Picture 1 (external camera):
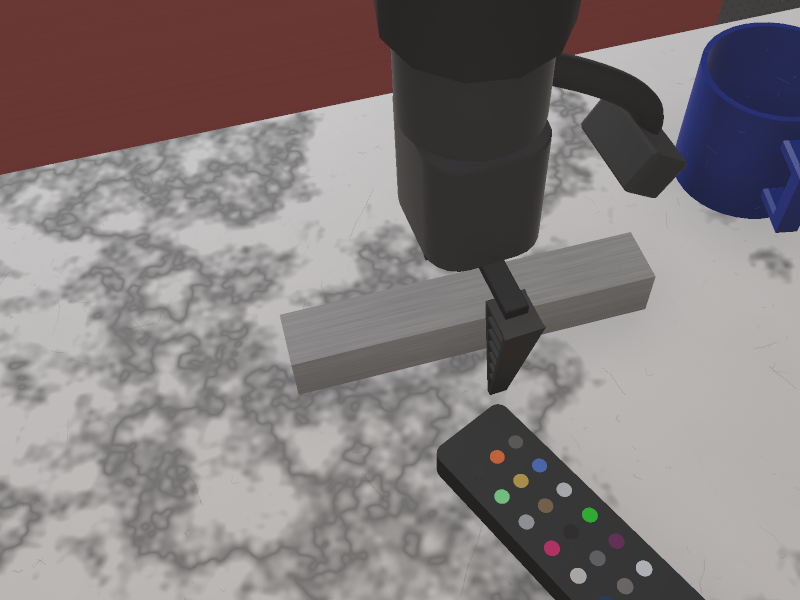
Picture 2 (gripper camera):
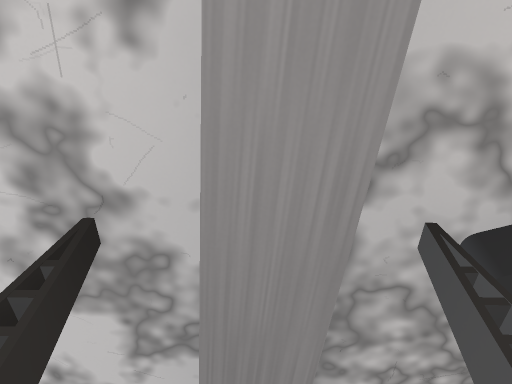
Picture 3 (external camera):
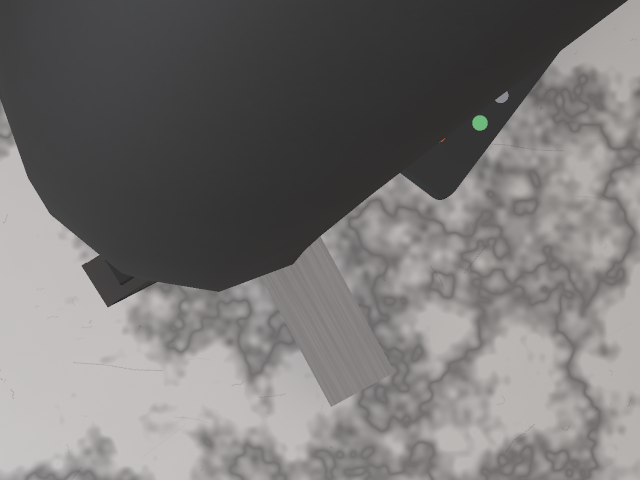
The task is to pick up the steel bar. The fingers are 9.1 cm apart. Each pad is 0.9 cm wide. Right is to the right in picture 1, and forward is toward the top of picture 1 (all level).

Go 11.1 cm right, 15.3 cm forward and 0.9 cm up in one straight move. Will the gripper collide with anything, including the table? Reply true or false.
true
